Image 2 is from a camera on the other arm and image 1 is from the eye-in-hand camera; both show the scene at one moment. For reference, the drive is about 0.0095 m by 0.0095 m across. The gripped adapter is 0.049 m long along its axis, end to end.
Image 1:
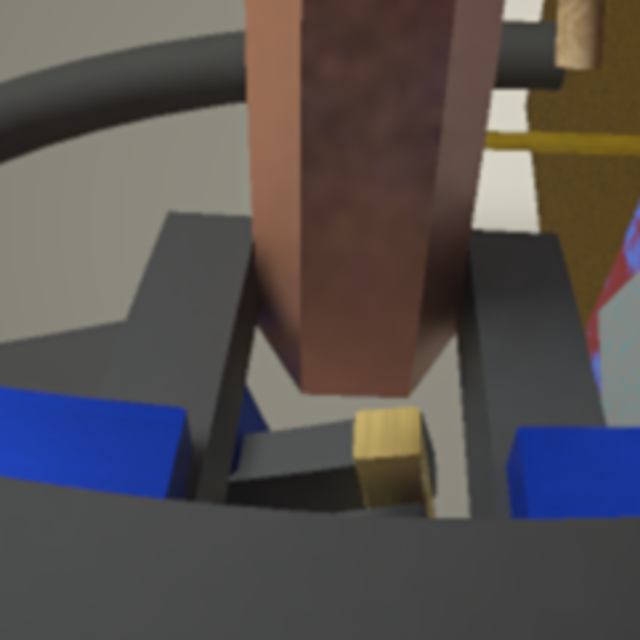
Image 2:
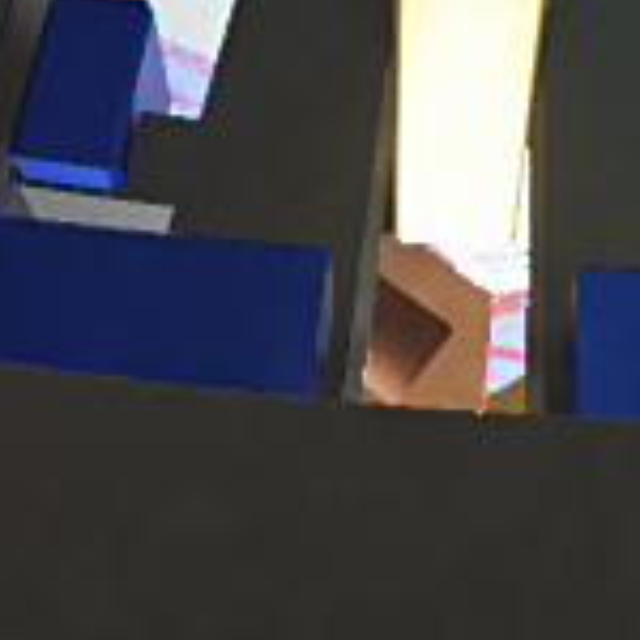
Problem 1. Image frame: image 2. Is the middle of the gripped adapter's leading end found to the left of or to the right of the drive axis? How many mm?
Left, 6.1 mm

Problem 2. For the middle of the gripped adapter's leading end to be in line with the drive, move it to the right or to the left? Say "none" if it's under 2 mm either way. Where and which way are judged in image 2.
Right

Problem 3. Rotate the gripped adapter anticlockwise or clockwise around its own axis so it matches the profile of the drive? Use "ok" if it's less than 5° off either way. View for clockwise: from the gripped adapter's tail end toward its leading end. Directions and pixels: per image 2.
Clockwise

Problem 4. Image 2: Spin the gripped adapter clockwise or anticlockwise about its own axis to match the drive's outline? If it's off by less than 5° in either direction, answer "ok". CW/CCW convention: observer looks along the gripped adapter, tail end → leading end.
Clockwise

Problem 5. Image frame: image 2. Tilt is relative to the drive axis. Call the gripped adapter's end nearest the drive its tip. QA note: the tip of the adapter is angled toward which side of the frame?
Right

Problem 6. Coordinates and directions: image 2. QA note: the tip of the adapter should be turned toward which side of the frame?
Left

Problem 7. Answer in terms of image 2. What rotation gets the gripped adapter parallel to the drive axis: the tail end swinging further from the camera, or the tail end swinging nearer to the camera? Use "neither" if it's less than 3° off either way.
Nearer

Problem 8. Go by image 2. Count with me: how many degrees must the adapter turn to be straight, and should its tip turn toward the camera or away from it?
12 degrees, away from the camera.
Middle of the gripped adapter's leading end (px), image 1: (356, 334)
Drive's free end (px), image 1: (386, 431)
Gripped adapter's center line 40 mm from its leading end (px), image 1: (374, 11)
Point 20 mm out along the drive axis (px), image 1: (365, 327)
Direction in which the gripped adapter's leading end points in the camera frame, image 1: [-0.05, 0.81, 0.59]
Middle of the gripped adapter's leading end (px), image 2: (384, 337)
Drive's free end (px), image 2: (457, 194)
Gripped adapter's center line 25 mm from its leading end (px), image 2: (373, 400)
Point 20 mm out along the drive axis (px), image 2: (449, 318)
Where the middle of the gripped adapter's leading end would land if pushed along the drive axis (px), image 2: (381, 192)
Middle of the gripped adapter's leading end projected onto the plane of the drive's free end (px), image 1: (384, 463)

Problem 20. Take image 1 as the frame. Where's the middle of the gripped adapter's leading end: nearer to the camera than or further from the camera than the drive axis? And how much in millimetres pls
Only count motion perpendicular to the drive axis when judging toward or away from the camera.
Nearer, 5.9 mm

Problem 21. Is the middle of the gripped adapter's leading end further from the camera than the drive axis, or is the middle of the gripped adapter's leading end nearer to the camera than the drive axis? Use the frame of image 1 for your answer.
Nearer
